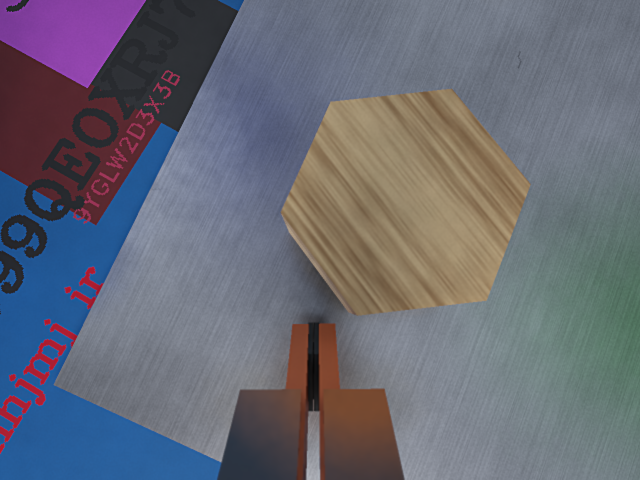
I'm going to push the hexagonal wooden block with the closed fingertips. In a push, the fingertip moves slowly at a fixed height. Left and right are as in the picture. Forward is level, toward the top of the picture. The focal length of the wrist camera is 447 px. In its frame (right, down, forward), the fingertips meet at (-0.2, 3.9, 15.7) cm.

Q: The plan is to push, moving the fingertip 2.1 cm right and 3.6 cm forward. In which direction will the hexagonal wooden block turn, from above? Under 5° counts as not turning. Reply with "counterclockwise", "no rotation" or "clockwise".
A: no rotation
